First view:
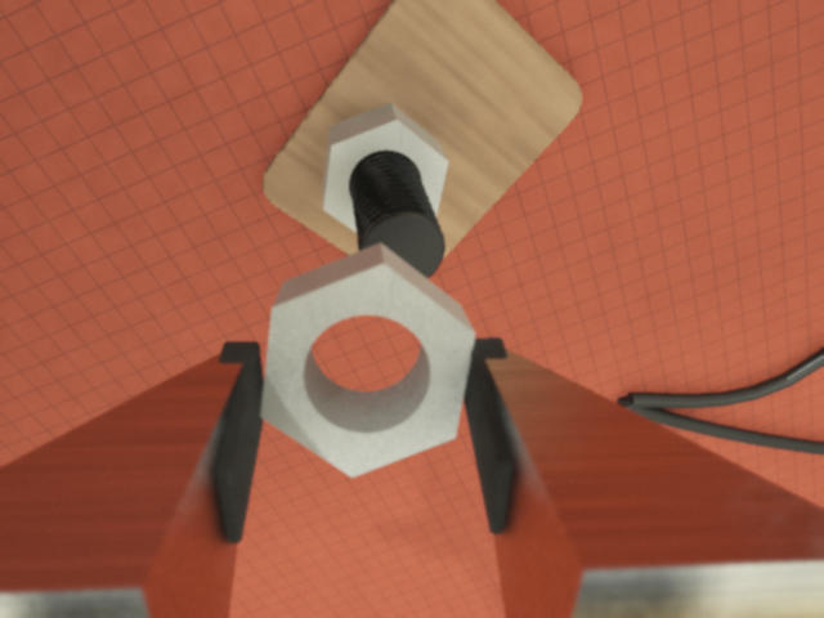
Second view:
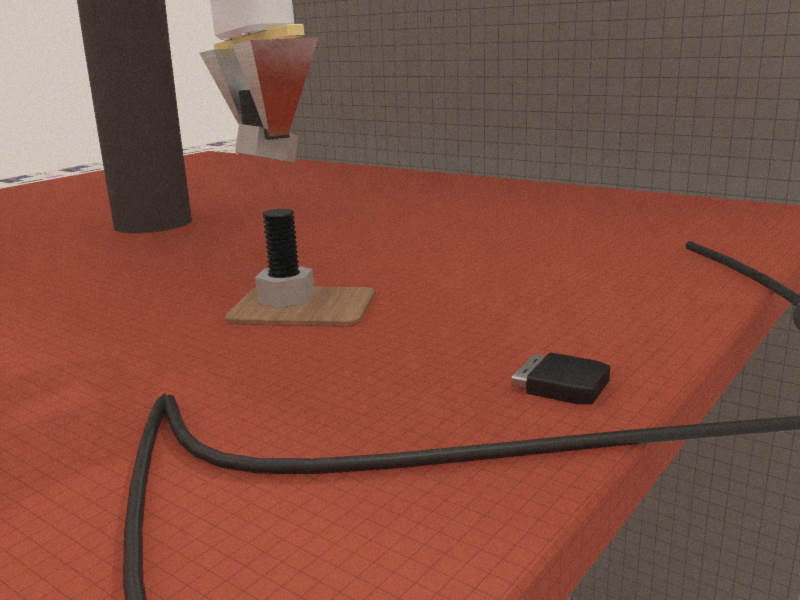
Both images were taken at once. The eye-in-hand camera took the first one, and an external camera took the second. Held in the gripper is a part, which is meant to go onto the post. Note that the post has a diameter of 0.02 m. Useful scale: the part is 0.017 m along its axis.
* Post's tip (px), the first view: [403, 252]
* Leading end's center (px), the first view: [366, 340]
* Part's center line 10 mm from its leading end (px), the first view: [366, 359]
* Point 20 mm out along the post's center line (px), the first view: [415, 299]
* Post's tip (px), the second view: [278, 211]
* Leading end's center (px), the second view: [265, 157]
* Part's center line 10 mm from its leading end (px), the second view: [267, 141]
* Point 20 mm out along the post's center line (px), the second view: [275, 179]
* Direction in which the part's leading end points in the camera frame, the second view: [-0.17, 0.97, 0.15]
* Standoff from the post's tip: 32 mm
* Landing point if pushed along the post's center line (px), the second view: [270, 209]
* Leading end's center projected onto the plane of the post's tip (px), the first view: [355, 258]
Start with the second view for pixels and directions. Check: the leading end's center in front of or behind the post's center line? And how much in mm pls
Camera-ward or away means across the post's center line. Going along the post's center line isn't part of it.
10 mm behind
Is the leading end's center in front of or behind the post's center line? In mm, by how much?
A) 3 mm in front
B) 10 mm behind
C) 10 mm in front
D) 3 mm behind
B
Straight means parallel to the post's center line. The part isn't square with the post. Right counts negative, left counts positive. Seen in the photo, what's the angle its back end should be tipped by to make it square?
14°
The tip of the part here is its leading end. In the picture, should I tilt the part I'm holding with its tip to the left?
No
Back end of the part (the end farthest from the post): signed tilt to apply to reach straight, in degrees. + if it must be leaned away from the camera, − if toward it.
-9°
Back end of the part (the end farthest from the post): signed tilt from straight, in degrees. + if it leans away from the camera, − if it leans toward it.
9°
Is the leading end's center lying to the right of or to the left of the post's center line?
Left
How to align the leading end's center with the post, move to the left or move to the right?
Right
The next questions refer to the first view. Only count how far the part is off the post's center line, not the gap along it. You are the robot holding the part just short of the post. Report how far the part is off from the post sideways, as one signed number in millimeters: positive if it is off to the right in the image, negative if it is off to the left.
-11 mm
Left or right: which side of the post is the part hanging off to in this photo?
left
